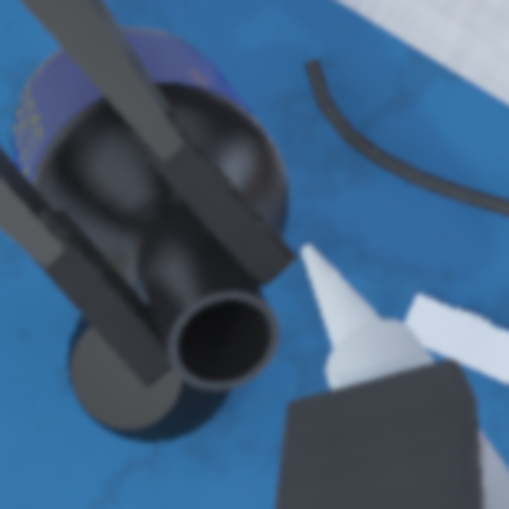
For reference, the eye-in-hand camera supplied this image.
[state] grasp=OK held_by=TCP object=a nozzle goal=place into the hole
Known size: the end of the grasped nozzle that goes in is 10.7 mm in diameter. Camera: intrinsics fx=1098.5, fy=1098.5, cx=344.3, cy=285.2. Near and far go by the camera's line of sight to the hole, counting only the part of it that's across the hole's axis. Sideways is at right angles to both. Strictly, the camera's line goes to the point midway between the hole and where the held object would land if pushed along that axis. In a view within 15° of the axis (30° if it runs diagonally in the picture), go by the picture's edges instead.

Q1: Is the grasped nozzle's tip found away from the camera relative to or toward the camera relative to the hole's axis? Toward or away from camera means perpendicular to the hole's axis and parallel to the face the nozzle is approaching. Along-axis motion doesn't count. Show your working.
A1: Tip at [307, 250], hole at [224, 341]
Gap along the axis ≈ 0.2 mm
Pushed straight in, it lands at [307, 249]
Its miss has a component of 39.1 px toward the camera
Scale that way ≈ 4.49 px/mm
Offset = 39.1 / 4.49 = 8.7 mm
Answer: Toward
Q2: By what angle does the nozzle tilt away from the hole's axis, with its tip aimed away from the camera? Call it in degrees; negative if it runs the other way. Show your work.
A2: Tip at [307, 250]
30 mm back along its center line: [362, 340]
If it were straight, that would be at [363, 330]
The difference has a component of 8.5 px away from the camera
At about 4.89 px/mm, that's 8.5 / 4.89 = 1.7 mm
Its back end leans asin(1.7 / 30) = 3° that way, so its tip points toward the camera
Answer: -3
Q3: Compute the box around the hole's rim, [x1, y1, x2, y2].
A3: [176, 299, 271, 382]
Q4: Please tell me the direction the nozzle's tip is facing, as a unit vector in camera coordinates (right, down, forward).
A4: [-0.32, -0.52, 0.79]
